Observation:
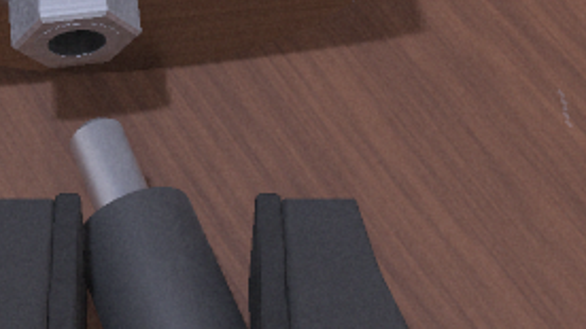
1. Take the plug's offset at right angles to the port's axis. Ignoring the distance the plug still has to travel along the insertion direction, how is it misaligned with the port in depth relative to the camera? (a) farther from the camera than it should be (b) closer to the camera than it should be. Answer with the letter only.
a
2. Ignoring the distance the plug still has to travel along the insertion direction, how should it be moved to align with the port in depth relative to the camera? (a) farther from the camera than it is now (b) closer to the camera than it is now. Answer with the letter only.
b
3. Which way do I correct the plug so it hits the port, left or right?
left
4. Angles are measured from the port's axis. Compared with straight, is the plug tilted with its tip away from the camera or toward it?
It's tilted with its tip away from the camera.
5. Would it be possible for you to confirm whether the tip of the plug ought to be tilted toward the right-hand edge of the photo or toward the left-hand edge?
It ought to be tilted toward the right-hand edge.
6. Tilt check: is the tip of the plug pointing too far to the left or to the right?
left
